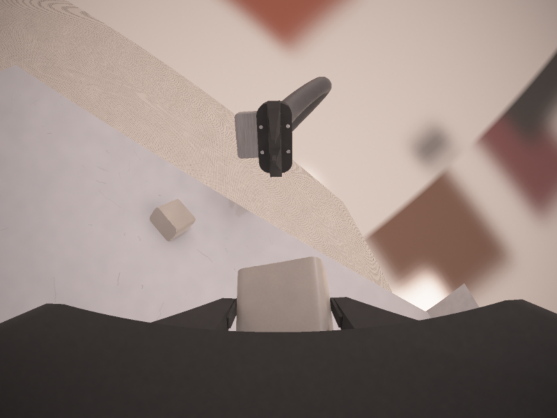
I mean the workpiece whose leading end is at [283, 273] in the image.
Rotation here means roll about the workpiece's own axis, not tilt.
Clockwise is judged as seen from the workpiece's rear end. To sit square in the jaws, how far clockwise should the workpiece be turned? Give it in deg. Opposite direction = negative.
16

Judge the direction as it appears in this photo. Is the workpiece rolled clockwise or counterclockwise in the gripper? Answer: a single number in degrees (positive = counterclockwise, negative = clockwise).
16

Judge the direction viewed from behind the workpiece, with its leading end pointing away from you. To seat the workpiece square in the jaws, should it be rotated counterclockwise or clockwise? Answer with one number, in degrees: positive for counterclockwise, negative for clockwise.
-16

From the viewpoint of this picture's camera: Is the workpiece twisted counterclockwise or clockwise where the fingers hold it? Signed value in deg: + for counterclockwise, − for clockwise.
16

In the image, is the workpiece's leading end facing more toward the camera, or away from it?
Away
